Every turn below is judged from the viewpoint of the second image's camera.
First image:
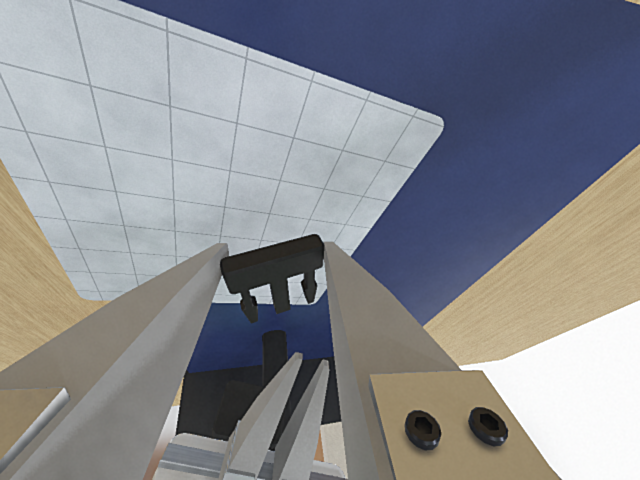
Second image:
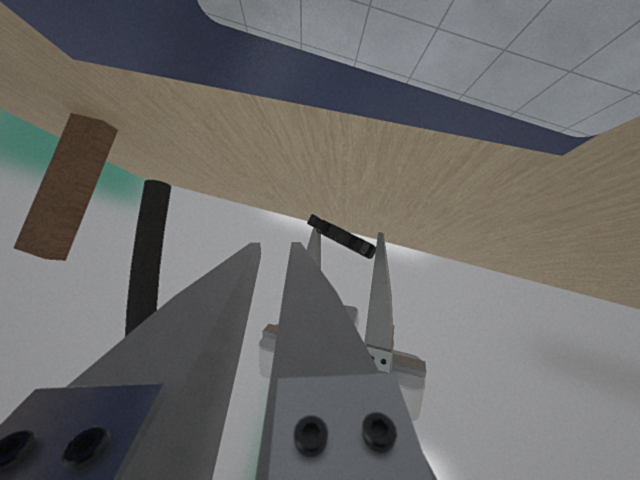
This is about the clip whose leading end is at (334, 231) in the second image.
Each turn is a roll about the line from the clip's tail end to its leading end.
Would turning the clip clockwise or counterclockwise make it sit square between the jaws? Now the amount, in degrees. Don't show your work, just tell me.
counterclockwise, 19.2°
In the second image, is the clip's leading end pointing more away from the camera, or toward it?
toward
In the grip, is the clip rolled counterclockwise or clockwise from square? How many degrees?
clockwise, 19.2°
